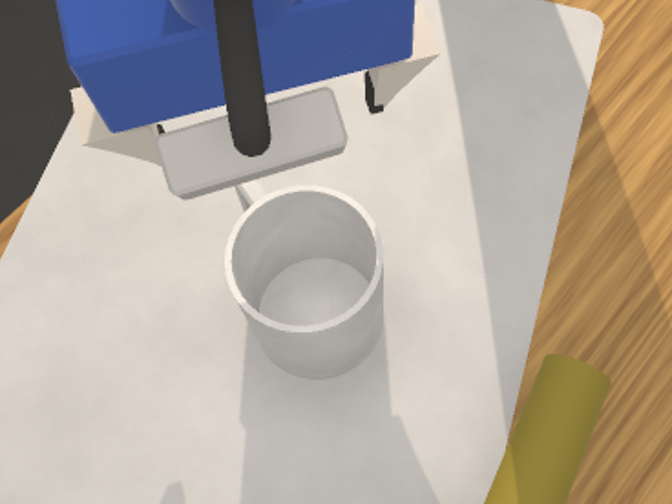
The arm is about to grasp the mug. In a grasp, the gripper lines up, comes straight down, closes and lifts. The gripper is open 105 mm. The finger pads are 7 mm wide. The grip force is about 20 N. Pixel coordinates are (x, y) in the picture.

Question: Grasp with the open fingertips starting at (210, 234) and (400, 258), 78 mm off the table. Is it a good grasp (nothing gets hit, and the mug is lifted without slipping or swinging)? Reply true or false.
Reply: true
